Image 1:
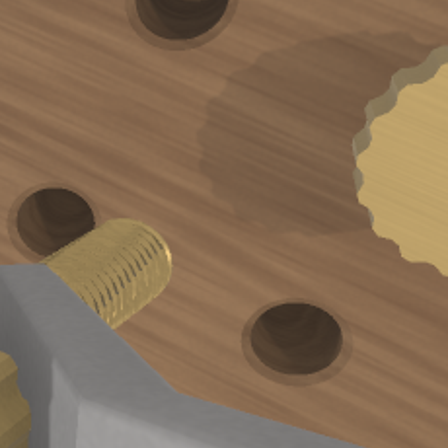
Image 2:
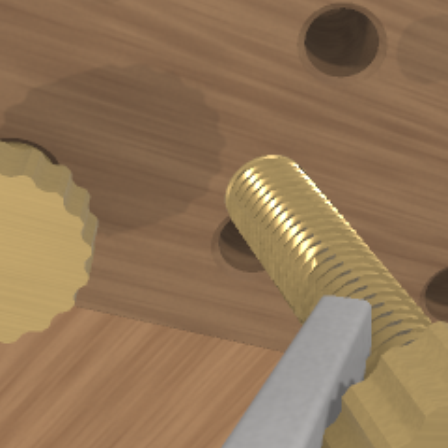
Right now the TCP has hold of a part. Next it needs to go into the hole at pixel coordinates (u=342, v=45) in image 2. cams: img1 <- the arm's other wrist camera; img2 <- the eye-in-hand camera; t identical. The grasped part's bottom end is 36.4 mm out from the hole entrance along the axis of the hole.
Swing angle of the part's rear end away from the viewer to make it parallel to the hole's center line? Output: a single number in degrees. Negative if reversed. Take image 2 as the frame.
-5
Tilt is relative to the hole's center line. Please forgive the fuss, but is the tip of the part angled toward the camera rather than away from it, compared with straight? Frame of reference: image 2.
Yes
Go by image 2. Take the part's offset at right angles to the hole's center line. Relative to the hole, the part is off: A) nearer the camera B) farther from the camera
B
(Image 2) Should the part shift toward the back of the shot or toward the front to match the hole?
Toward the front
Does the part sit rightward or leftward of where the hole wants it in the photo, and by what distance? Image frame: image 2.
Leftward, 16.1 mm
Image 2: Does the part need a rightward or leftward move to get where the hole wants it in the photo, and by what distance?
Rightward, 16.1 mm
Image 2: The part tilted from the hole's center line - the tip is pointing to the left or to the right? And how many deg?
left, 15°
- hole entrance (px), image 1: [53, 225]
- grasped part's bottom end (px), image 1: [128, 260]
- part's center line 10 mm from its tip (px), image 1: [97, 281]
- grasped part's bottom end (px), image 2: [265, 191]
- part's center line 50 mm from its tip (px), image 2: [421, 399]
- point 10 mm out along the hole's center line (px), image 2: [349, 63]
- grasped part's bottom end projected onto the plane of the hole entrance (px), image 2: [256, 99]
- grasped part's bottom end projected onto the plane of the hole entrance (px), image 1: [153, 180]
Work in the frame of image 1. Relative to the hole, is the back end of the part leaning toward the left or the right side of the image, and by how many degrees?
Toward the left side, 16 degrees
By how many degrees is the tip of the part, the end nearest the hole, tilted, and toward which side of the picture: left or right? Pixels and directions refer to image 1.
16° to the right
